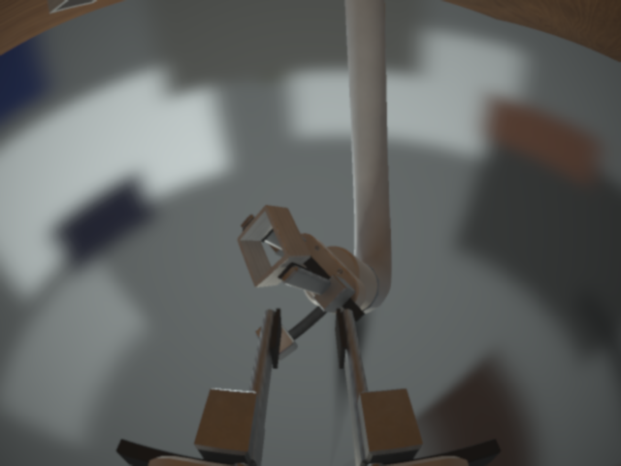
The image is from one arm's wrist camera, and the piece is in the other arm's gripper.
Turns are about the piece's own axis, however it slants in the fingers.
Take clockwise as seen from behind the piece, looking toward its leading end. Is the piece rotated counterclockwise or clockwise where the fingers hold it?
counterclockwise
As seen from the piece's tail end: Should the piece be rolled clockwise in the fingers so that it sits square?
yes
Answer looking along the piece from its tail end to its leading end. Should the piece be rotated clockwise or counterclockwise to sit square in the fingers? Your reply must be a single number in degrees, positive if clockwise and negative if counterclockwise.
18
